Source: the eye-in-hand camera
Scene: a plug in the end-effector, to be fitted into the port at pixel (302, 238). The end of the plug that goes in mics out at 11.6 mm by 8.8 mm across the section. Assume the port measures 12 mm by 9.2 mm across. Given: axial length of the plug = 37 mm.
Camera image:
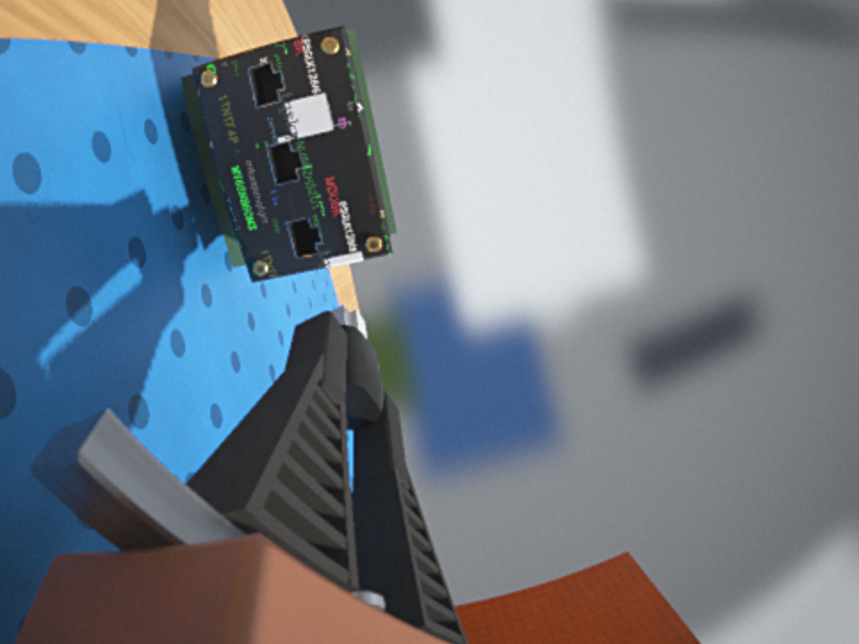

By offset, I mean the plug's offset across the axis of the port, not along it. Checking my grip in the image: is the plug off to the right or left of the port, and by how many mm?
Right, 17 mm
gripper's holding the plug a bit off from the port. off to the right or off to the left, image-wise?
to the right
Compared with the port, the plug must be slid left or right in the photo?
Left
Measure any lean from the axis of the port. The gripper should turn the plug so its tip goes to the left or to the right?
So the tip goes to the right.
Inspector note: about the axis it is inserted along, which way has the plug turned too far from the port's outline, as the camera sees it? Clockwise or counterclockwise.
counterclockwise
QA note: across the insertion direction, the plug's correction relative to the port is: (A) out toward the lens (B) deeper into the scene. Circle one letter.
A
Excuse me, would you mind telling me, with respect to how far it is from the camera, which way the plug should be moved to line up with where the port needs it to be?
Nearer the camera
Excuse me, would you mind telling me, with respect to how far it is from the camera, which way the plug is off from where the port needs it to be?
Too far from the camera
